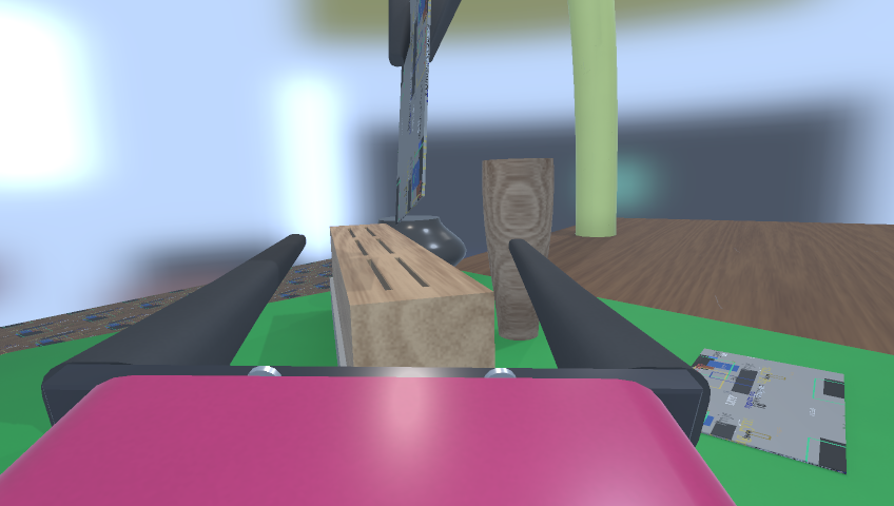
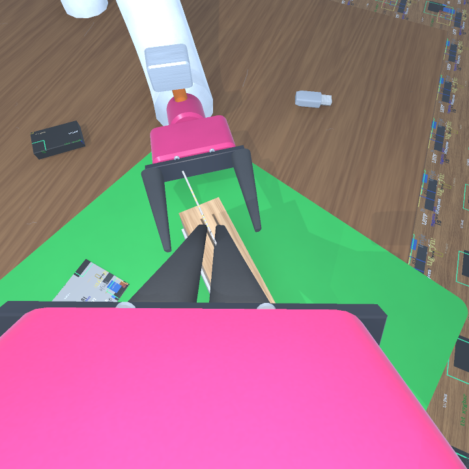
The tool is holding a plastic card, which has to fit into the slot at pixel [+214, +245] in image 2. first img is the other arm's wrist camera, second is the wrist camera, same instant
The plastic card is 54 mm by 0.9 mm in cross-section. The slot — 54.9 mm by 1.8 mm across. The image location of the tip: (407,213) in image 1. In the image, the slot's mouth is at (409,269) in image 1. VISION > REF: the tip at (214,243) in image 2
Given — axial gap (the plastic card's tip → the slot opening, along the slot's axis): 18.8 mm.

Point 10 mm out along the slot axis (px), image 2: (214,240)
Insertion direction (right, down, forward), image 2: [-0.03, 0.40, 0.92]
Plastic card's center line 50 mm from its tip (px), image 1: (412,75)
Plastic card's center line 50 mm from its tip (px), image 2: (211,233)
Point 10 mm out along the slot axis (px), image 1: (407,240)
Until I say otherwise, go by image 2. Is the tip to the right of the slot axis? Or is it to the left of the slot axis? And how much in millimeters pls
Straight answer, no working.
Right, 0.6 mm
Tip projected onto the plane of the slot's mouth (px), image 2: (215,251)
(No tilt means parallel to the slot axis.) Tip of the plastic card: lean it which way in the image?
Left
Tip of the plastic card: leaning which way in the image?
Right
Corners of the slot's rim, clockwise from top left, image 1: (394,257), (398,256), (429,285), (423,286)
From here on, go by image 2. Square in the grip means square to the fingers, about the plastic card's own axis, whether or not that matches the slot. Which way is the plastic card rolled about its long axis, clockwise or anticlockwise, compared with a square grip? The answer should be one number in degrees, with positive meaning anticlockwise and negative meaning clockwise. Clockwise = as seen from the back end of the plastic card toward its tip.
26
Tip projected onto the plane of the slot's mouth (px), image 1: (409,266)
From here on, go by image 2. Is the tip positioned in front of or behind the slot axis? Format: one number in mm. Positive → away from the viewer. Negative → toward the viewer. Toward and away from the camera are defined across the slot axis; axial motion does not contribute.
-5.6
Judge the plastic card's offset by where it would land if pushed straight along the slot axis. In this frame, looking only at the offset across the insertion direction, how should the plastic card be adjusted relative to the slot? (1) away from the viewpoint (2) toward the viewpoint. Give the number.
1
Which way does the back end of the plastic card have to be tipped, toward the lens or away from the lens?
Away from the lens
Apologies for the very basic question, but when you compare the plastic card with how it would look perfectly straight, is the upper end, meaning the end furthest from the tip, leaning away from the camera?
No
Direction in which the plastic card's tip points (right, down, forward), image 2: [-0.02, 0.14, 0.99]
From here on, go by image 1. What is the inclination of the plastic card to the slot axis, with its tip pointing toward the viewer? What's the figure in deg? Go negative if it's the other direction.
15
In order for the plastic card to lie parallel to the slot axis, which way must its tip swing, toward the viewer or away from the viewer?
Away
